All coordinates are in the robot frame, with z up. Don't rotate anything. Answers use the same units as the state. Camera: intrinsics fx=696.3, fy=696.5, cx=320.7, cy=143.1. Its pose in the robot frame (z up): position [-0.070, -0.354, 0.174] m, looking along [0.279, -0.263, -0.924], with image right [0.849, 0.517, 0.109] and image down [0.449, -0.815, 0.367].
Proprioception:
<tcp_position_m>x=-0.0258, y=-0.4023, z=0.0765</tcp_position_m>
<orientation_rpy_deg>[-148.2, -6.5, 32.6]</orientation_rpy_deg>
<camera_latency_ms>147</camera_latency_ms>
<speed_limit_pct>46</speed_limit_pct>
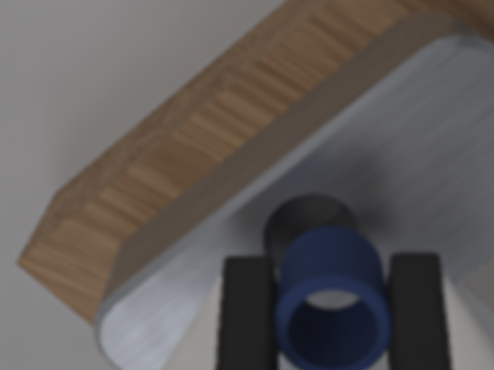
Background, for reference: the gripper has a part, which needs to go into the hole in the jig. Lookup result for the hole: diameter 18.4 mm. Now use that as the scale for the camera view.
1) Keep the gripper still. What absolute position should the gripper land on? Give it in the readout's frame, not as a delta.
x=-0.0258, y=-0.4023, z=0.0765
